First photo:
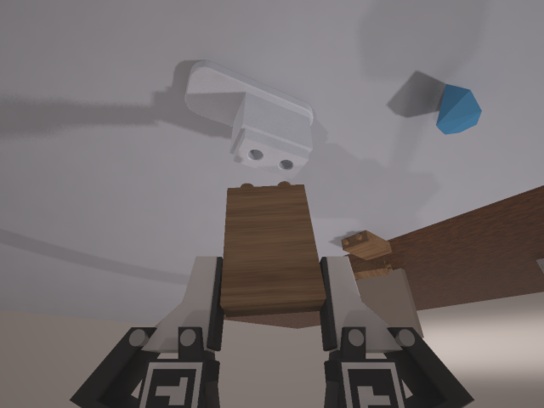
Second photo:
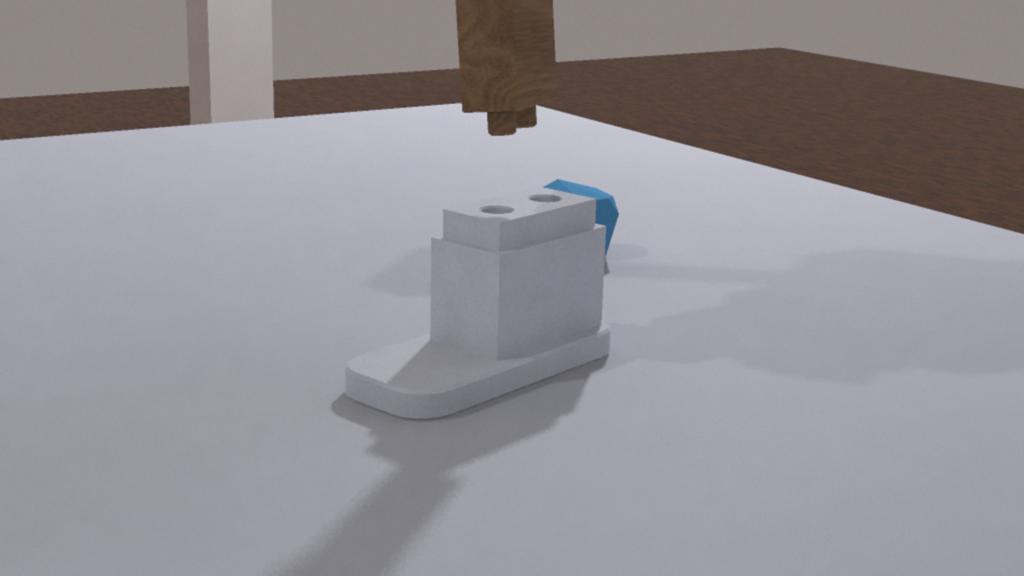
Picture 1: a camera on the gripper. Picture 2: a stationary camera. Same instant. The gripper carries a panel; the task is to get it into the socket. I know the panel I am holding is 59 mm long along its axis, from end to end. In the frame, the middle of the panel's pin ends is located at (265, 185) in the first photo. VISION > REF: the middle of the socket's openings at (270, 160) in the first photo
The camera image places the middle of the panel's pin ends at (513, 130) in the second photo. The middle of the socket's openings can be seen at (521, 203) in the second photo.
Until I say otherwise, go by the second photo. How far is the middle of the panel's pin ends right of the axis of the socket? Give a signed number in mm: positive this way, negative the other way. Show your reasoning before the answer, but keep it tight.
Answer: Tip at (513, 130), socket at (521, 203)
Gap along the axis ≈ 18.5 mm
Pushed straight in, it lands at (511, 205)
Its miss has a component of 10.0 px left
Scale that way ≈ 4.05 px/mm
Offset = 10.0 / 4.05 = 2.5 mm
So: -2.5
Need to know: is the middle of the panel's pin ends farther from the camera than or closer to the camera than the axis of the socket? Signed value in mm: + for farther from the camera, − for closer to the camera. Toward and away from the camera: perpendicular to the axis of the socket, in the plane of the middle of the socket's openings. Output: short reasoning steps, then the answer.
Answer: The second photo: tip at (513, 130), socket at (521, 203)
The first photo: tip at (265, 185), socket at (270, 160)
Let g be the gap along the axis, d the offset away from the second photo's camera, and s the offset to the right in the second photo
s ≈ -2.5 mm
In the second photo it looks 17.6 mm out along the axis: 0.97 g + 0.23 d = 17.6
In the first photo it looks -2.6 mm across the axis (right is positive): 0.96 d + 0.28 s = -2.6
Solving: g = 18.6 mm, d = -2.0 mm
So: -2.0
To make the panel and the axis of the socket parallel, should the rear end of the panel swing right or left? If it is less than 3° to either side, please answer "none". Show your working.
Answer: Tip at (513, 130)
20 mm back along its center line: (508, 47)
If it were straight, that would be at (515, 47)
The difference has a component of 6.8 px left
At about 4.18 px/mm, that's 6.8 / 4.18 = 1.6 mm
Its rear end leans asin(1.6 / 20) = 5° that way, so its tip points right
So: Right
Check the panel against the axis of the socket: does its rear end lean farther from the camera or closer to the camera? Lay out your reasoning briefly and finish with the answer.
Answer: If it were straight, the panel would be seen about 80° from end-on
It's seen about 85° from end-on
Its rear end leans 85 - 80 = 5° farther from the camera, so its tip points closer to the camera
So: Farther
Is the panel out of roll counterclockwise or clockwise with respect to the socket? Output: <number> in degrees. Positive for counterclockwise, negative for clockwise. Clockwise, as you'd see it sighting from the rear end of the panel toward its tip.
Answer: 25
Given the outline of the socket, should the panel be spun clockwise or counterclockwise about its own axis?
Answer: Clockwise
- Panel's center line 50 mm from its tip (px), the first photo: (272, 284)
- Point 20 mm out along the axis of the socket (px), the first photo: (270, 190)
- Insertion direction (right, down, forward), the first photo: [0.00, -0.84, 0.55]
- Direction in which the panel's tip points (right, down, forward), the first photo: [-0.06, -0.78, 0.63]
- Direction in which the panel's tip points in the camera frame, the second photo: [0.05, 0.98, 0.20]
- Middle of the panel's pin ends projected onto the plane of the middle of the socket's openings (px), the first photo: (266, 158)
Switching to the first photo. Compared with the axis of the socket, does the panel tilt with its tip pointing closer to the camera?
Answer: No
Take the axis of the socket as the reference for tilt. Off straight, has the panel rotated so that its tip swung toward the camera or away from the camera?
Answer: Away from the camera
